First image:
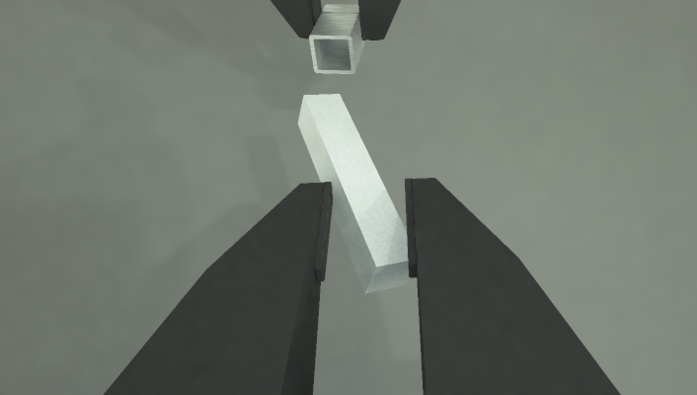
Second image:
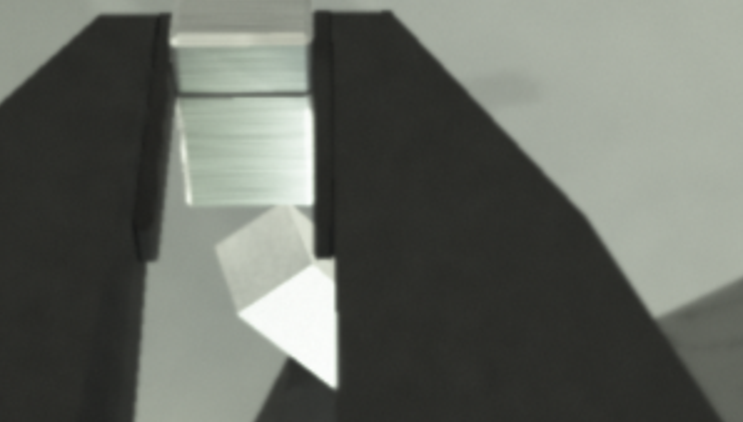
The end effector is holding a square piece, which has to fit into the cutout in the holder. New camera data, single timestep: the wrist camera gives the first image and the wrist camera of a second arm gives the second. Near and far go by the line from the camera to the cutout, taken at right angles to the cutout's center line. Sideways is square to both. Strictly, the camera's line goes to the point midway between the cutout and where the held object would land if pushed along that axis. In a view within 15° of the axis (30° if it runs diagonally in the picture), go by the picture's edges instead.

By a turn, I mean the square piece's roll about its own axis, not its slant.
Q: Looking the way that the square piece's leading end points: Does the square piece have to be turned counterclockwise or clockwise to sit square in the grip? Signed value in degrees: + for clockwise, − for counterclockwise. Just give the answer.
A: -18.9
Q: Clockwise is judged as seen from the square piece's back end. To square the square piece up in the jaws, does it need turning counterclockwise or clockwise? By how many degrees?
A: 18.9 degrees counterclockwise
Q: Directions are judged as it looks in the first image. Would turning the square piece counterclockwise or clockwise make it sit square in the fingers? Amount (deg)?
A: 18.9 degrees counterclockwise
